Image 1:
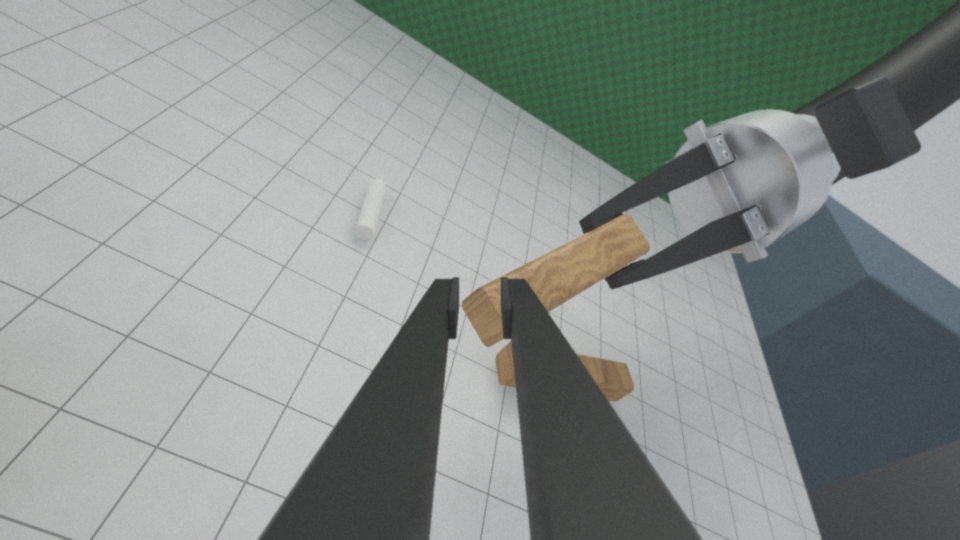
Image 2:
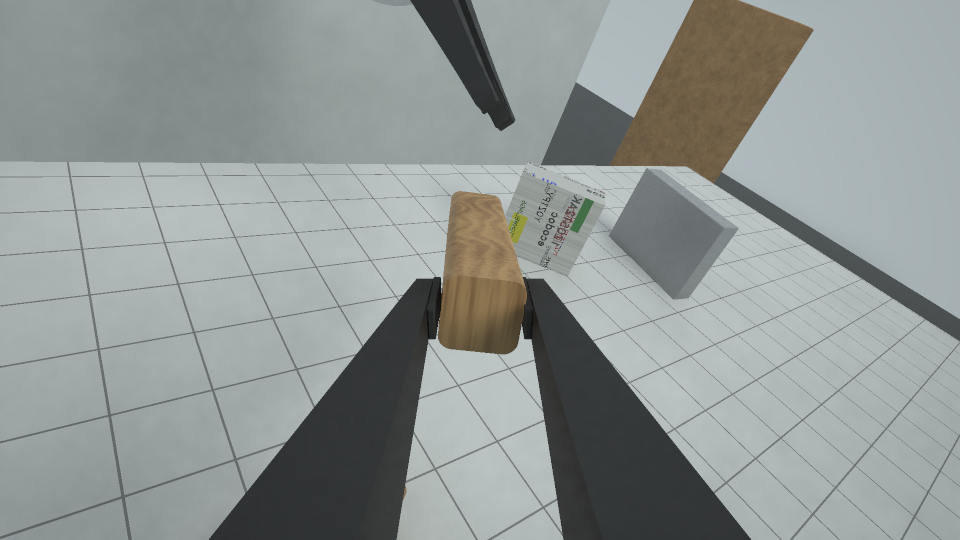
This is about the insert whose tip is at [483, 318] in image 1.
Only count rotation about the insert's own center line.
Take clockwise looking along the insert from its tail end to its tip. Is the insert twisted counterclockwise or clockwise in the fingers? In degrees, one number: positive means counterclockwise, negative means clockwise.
-8
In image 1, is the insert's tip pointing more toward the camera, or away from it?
toward
